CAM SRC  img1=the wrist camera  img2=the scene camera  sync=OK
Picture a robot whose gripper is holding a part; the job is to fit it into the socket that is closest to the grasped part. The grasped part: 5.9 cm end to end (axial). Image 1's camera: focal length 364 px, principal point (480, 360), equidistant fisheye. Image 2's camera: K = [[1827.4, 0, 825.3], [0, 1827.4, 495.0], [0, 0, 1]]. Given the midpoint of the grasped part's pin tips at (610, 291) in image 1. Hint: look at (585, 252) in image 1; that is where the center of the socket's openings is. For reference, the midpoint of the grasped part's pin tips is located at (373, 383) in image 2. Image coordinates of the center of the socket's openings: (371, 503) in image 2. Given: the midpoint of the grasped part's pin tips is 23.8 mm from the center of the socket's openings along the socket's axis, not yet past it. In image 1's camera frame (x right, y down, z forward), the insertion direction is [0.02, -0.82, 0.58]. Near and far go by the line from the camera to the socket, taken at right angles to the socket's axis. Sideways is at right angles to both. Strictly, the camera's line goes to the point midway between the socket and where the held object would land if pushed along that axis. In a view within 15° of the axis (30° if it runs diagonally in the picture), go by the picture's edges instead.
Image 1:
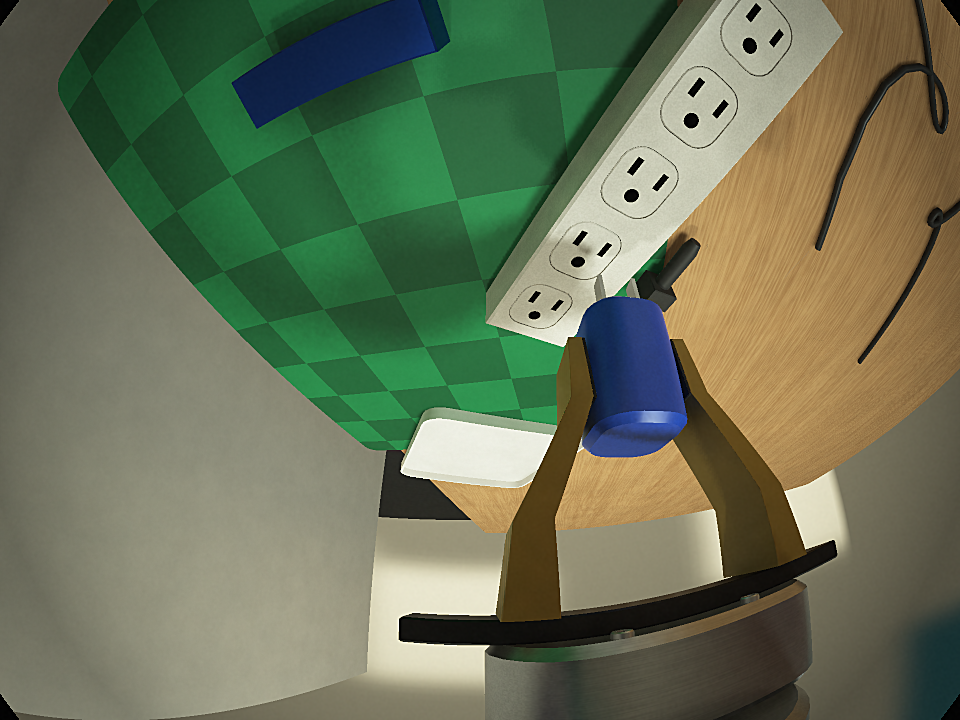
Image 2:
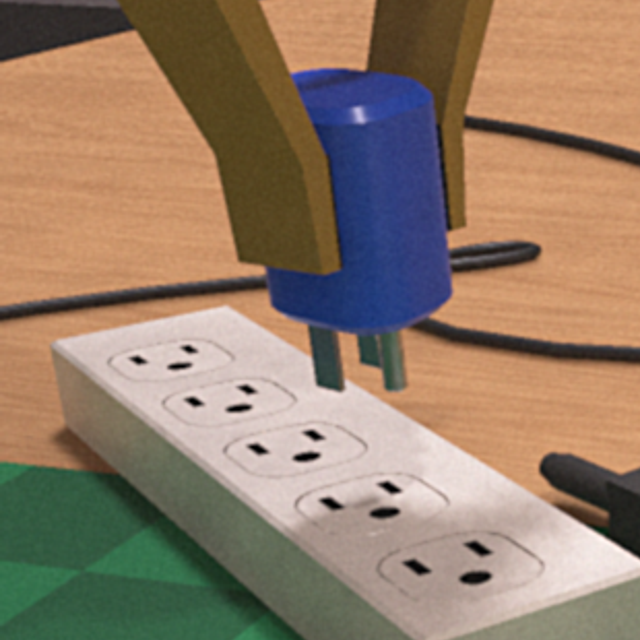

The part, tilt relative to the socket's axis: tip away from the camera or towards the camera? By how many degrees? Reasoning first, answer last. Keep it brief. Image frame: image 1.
Tip at (610, 291)
50 mm back along its center line: (630, 414)
If it were straight, that would be at (641, 411)
The difference has a component of 0.9 px away from the camera
At about 1.37 px/mm, that's 0.9 / 1.37 = 0.7 mm
Its back end leans asin(0.7 / 50) = 1° that way, so its tip points towards the camera
=> towards, 1 degree
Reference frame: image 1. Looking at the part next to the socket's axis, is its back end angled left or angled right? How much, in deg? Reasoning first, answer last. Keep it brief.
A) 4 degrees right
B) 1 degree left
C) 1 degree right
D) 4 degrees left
Tip at (610, 291)
50 mm back along its center line: (630, 414)
If it were straight, that would be at (641, 411)
The difference has a component of 11.2 px left
At about 3.28 px/mm, that's 11.2 / 3.28 = 3.4 mm
Its back end leans asin(3.4 / 50) = 4° that way, so its tip points right
=> D
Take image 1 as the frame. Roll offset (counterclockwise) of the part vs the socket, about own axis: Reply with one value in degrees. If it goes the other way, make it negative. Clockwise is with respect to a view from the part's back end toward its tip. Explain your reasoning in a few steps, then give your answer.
Across its tip, its midline runs from (592, 289) to (627, 293)
Matched to the socket, that would run from (595, 284) to (624, 297)
So it's rolled about 23° counterclockwise
=> 23
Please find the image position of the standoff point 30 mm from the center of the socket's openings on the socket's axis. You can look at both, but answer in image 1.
(600, 303)
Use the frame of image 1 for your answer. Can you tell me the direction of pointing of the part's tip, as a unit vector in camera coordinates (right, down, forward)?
[0.07, -0.84, 0.54]
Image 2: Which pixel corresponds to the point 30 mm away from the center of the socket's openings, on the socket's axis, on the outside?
(354, 361)
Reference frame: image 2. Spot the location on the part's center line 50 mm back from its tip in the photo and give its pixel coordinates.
(341, 135)
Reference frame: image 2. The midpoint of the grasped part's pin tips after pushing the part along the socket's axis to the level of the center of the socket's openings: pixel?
(386, 493)
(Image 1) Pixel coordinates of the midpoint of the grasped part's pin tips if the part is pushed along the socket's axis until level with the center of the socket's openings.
(597, 252)
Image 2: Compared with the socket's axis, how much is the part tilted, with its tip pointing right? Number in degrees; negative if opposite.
0
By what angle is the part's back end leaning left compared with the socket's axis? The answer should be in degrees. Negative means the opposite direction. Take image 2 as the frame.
0
